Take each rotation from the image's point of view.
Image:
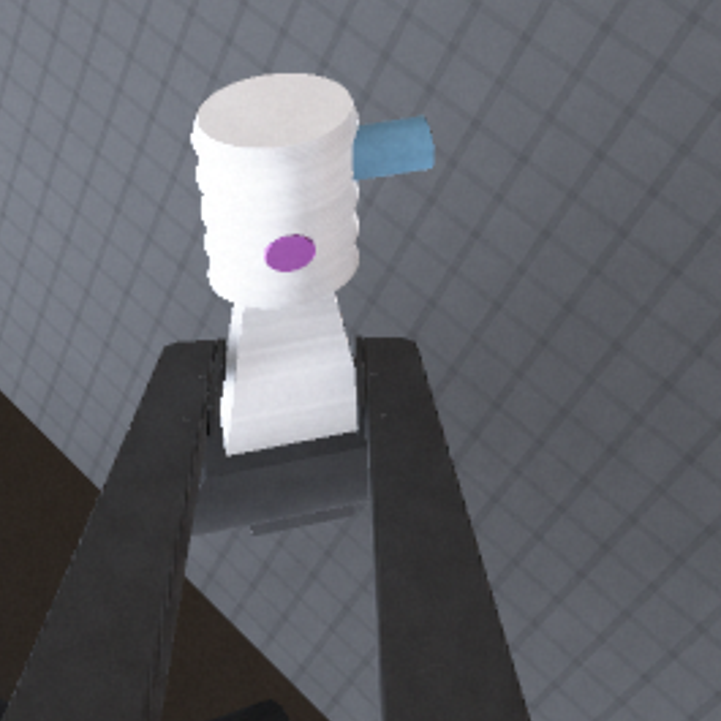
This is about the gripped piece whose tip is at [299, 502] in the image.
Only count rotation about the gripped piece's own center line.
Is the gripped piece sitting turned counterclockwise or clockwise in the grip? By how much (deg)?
11 degrees counterclockwise

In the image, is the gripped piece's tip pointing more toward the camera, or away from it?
away
